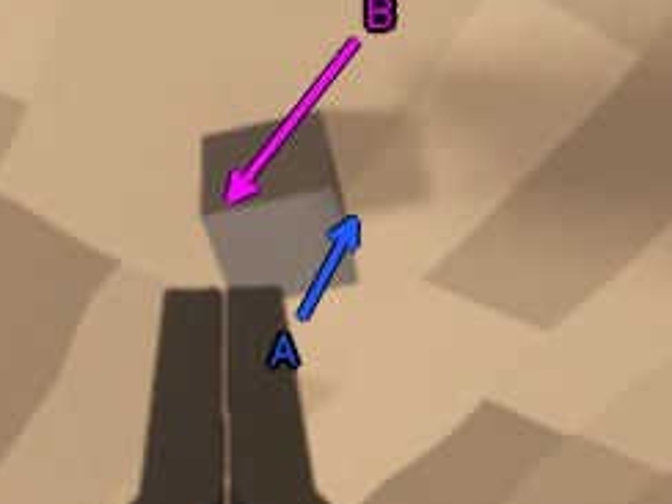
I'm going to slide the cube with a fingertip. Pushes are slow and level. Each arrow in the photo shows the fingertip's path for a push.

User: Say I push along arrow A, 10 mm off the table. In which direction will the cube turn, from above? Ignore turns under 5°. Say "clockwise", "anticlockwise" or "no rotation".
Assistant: anticlockwise

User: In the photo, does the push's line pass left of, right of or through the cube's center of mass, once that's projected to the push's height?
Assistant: Right of it

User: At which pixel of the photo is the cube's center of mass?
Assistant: [277, 208]

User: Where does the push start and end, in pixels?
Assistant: From [302, 316] to [353, 221]
